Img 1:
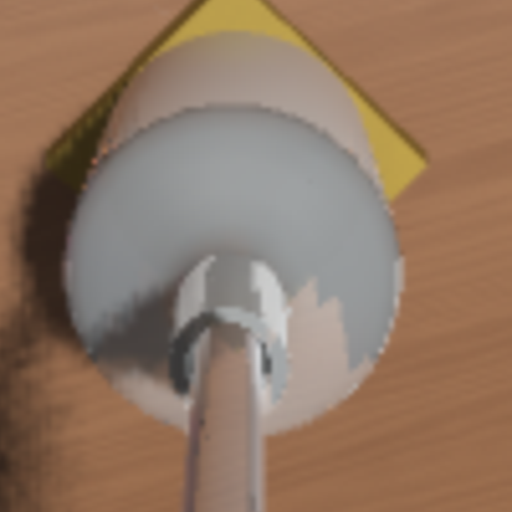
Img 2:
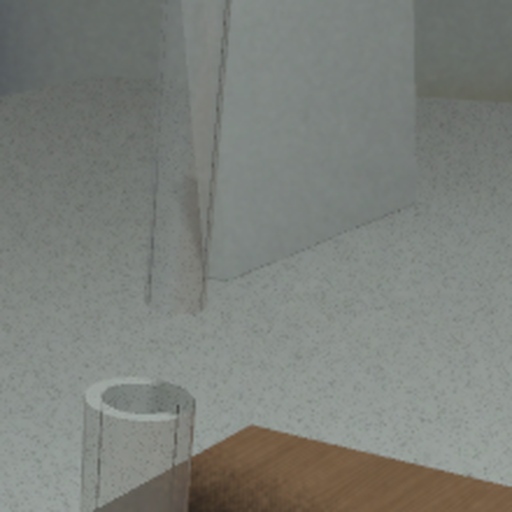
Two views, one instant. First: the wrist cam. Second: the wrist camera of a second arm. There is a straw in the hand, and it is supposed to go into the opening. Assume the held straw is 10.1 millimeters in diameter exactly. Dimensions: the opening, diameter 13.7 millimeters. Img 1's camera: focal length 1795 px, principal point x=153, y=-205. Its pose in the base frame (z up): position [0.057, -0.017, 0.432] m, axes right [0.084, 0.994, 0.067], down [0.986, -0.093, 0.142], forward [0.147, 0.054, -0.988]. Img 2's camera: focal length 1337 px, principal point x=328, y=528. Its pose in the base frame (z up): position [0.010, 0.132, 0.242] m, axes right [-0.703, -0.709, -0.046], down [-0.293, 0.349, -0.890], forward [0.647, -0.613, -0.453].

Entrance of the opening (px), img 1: x=228, y=366
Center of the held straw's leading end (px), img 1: x=228, y=355
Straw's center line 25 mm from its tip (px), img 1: x=226, y=416
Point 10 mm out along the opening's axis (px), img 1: x=227, y=388
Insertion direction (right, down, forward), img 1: [0.05, -0.02, 1.00]
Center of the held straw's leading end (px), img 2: x=175, y=304
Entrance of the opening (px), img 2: x=140, y=398
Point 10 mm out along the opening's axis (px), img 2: x=143, y=345
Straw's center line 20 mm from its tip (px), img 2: x=183, y=183
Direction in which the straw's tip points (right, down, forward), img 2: [-0.12, 0.88, 0.46]
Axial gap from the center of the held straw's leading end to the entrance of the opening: 20 mm
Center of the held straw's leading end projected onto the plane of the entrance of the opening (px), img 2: x=166, y=417
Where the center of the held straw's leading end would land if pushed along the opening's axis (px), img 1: x=230, y=313
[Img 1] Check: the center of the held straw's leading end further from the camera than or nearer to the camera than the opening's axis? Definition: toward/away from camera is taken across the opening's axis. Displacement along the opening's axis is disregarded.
Nearer
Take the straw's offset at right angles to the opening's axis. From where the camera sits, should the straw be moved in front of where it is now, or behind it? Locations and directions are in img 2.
behind
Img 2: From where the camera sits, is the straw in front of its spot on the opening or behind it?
in front
